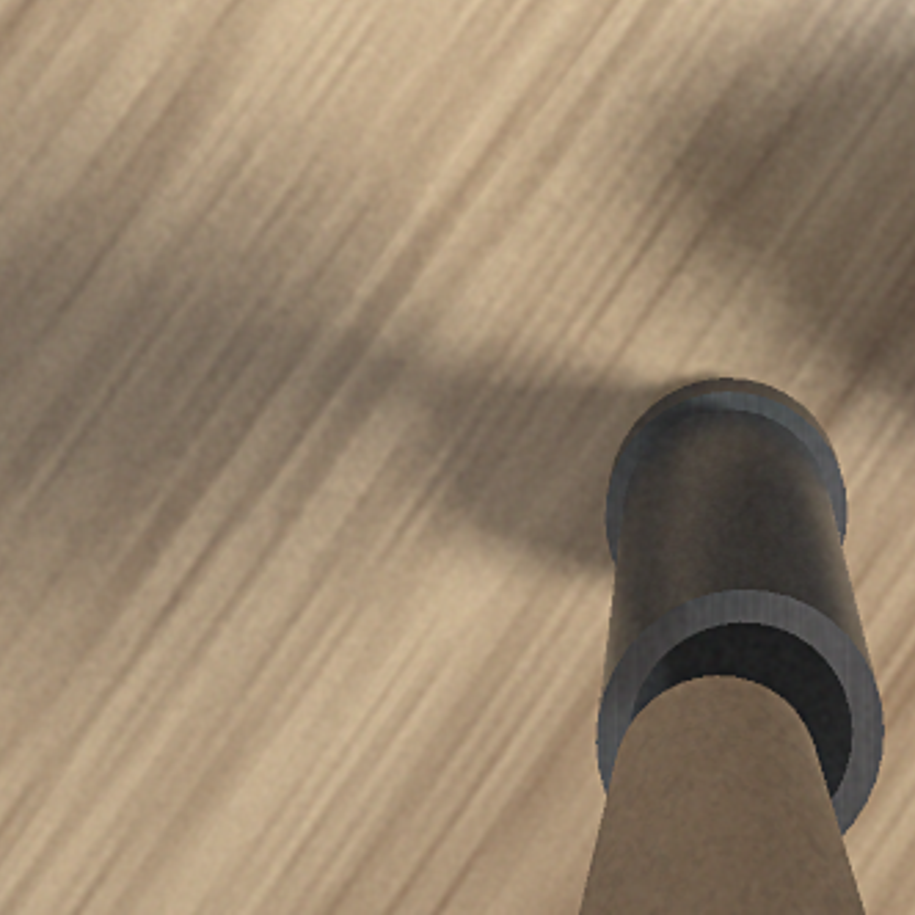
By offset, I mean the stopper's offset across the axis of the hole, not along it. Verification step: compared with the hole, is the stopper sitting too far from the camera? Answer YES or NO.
NO
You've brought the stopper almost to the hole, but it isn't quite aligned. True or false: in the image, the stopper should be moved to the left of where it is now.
False
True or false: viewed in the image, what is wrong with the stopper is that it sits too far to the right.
False
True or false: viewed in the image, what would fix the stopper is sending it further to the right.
True
